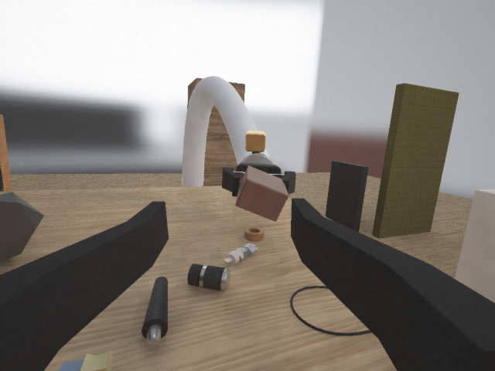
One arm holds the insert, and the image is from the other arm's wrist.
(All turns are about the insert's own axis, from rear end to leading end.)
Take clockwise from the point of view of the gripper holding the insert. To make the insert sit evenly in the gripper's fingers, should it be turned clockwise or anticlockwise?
Clockwise
